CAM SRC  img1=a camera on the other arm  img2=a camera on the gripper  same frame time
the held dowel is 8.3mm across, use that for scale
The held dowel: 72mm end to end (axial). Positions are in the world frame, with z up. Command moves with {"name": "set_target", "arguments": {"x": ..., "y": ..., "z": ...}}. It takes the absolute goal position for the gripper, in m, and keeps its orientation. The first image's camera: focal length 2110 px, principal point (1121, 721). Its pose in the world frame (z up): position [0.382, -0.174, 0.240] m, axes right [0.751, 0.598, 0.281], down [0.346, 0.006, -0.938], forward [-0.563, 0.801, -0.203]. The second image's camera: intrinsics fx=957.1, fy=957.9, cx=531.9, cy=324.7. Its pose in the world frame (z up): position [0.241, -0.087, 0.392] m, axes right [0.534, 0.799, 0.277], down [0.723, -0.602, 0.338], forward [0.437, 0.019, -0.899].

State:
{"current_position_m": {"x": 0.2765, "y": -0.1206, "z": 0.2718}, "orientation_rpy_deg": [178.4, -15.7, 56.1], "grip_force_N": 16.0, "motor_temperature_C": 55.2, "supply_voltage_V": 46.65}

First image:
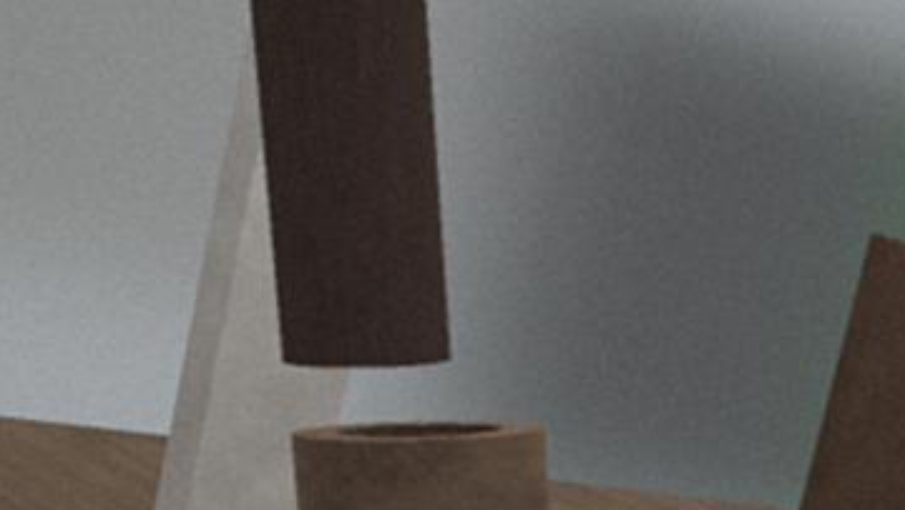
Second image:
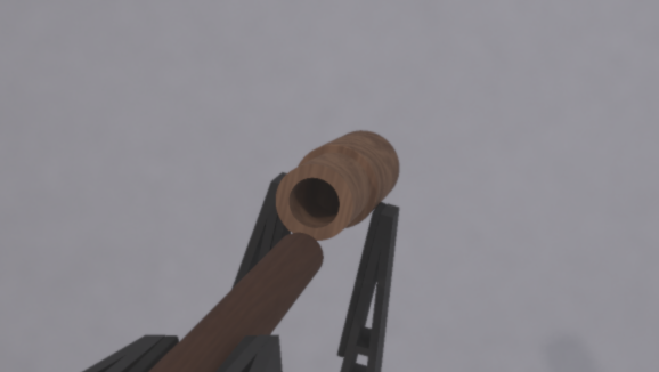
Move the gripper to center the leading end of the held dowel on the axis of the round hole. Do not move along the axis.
{"name": "set_target", "arguments": {"x": 0.2707, "y": -0.1140, "z": 0.2717}}
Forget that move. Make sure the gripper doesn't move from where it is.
{"name": "set_target", "arguments": {"x": 0.2765, "y": -0.1206, "z": 0.2718}}
